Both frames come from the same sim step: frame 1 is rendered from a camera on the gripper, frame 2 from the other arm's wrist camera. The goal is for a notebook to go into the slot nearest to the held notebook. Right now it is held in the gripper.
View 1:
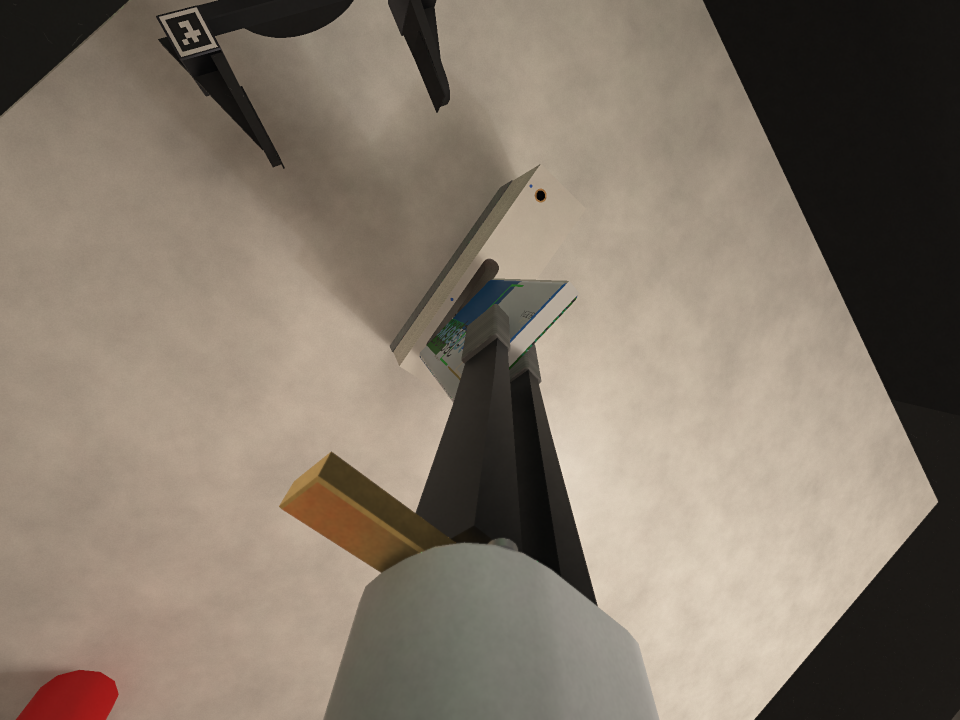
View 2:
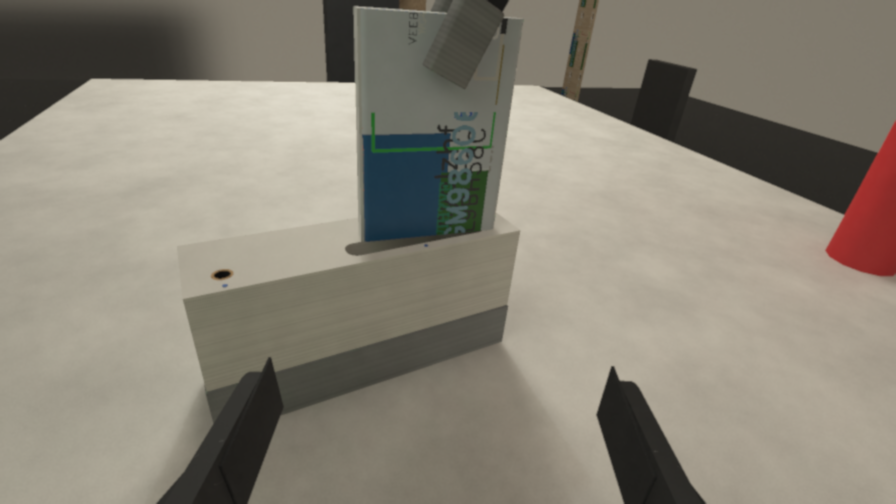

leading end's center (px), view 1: (459, 320)
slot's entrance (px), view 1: (462, 307)
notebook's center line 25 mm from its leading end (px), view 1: (470, 325)
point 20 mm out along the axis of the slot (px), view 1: (471, 310)
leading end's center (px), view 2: (429, 231)
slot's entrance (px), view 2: (418, 237)
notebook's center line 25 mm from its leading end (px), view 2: (432, 184)
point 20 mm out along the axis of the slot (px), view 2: (420, 199)
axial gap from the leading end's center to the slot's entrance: 0.2 mm
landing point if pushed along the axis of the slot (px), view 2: (429, 231)
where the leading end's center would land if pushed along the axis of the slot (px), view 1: (459, 320)
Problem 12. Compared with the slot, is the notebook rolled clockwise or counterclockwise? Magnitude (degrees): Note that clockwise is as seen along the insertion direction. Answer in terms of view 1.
9 deg clockwise
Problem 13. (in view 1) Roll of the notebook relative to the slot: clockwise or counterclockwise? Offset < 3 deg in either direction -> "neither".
clockwise
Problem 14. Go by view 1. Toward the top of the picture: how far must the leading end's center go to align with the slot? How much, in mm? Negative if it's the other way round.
8.7
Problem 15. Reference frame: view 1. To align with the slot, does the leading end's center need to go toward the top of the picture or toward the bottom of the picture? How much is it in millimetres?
8.7 mm up
